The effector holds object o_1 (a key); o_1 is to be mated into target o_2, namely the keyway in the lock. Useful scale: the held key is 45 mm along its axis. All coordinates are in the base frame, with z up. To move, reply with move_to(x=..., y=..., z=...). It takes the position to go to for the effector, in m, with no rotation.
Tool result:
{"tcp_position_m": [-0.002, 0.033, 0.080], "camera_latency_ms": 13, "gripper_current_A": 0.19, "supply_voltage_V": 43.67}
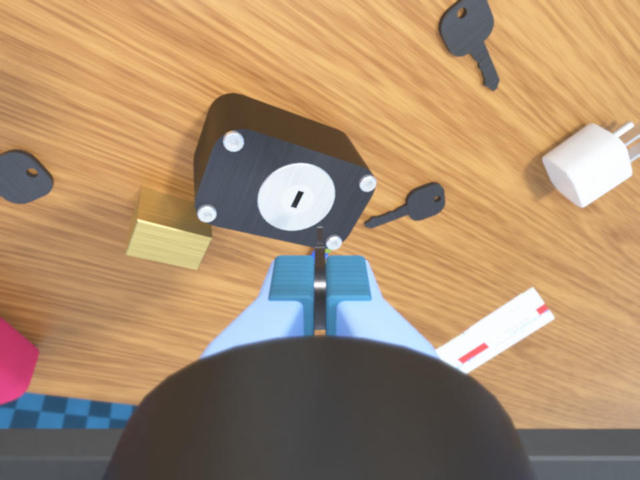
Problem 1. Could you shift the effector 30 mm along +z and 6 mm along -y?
move_to(x=-0.002, y=0.027, z=0.110)
